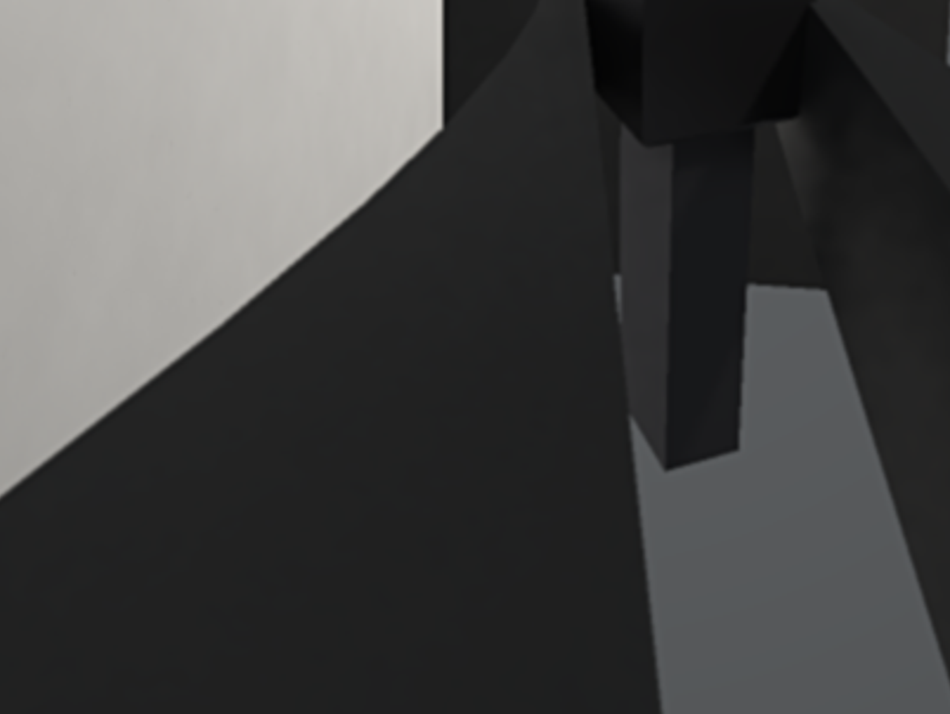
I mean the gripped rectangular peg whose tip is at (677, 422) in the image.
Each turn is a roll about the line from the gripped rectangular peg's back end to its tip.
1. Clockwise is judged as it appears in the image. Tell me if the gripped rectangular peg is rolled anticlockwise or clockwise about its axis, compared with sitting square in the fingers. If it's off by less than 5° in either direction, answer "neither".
anticlockwise
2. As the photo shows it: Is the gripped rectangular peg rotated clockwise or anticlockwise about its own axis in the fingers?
anticlockwise
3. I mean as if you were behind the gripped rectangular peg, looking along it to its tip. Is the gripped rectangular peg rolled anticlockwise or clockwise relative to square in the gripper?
anticlockwise
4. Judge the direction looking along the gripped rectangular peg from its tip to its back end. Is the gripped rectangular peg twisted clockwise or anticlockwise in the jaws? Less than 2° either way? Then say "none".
clockwise
